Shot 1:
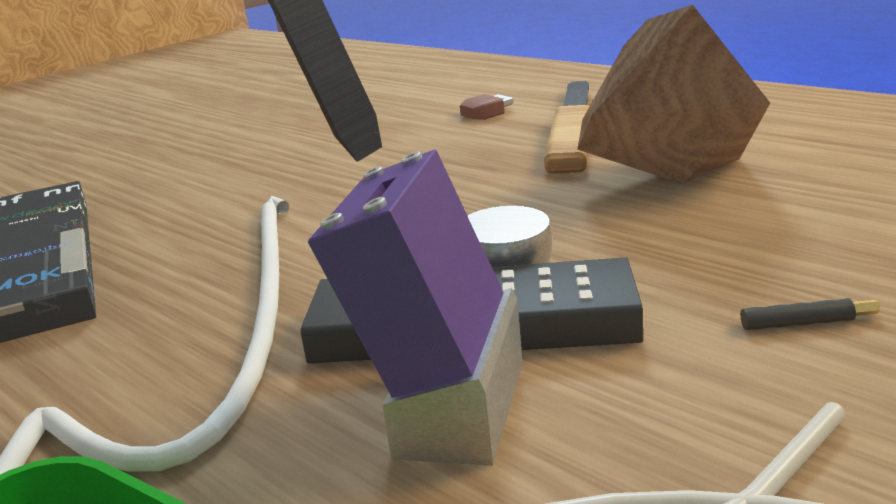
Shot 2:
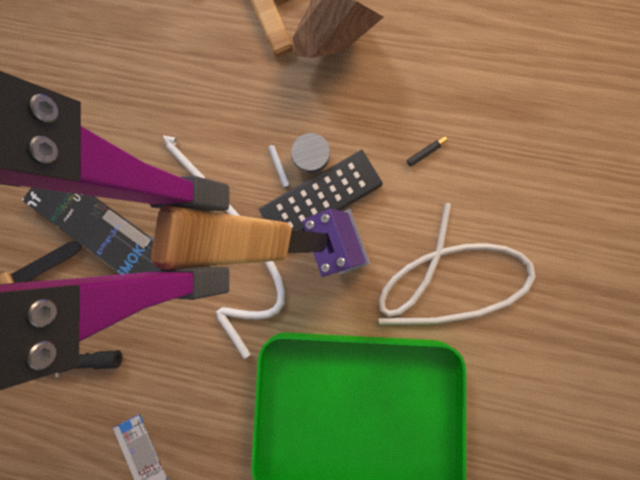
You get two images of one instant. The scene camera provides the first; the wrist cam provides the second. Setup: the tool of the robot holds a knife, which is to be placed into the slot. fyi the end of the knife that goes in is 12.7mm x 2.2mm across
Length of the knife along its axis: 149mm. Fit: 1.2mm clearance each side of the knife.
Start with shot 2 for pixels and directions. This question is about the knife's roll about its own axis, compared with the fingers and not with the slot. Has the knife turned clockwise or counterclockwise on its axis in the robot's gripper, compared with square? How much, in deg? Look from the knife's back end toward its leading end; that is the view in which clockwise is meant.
clockwise, 11.5°
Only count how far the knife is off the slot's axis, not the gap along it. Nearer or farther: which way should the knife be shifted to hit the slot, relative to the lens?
Farther
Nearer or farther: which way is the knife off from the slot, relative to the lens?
Nearer
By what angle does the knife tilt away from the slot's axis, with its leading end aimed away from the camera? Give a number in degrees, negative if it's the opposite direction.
-0.4
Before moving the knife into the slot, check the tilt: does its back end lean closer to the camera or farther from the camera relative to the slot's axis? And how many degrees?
farther, 0.4°
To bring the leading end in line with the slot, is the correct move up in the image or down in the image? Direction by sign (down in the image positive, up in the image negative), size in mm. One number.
0.5
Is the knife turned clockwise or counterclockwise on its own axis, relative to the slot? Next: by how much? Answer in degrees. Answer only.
clockwise, 31.2°
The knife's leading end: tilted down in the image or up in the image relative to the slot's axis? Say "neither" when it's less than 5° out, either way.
neither
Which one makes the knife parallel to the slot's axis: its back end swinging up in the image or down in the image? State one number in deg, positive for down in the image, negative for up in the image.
1.7
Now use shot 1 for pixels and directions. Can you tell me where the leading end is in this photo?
[369, 154]
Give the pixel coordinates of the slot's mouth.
[380, 190]
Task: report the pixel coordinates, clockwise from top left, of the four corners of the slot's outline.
[382, 182], [396, 176], [379, 198], [364, 204]
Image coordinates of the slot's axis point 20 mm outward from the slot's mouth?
[345, 119]
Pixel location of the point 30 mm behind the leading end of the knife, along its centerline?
[315, 42]
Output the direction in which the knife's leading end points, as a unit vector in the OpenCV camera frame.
[0.41, 0.87, 0.28]
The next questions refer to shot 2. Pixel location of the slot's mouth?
[328, 243]
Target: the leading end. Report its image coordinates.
[325, 242]
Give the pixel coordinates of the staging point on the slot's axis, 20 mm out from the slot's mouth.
[318, 243]
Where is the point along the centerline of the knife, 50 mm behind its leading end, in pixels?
[295, 241]
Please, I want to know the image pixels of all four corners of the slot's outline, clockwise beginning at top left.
[322, 234], [327, 232], [334, 252], [329, 254]
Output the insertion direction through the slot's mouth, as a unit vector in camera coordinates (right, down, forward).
[0.35, -0.01, 0.94]
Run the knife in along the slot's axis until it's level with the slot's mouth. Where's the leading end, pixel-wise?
[330, 242]
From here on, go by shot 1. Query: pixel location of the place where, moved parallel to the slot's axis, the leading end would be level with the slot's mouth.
[386, 188]
